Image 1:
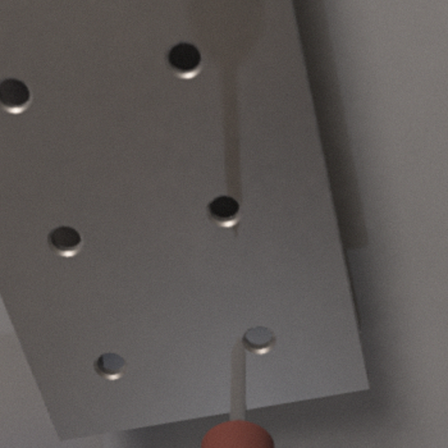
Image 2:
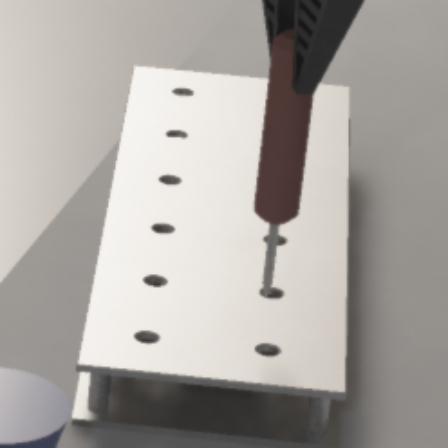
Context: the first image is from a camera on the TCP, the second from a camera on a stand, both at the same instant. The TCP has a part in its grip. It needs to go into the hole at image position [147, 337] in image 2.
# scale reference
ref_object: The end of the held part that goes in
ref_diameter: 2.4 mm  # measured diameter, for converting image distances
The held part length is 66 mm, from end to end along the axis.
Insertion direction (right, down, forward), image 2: [-0.05, 0.86, 0.51]
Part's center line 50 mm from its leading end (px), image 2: [289, 101]
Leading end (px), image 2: [265, 296]
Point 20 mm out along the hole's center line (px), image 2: [154, 261]
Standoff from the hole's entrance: 9.1 mm
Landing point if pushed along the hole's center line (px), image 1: [238, 302]
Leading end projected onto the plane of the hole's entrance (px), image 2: [261, 330]
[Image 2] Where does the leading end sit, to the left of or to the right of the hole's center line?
Right
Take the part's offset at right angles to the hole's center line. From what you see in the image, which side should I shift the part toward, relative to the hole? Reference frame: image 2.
The left
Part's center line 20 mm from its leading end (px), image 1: [237, 433]
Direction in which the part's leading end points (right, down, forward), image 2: [-0.05, 0.86, 0.51]
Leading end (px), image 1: [238, 337]
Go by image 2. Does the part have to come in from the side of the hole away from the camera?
Yes
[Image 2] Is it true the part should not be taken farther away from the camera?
Yes
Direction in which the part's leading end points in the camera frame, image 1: [0.00, -0.37, 0.93]
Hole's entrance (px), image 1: [110, 366]
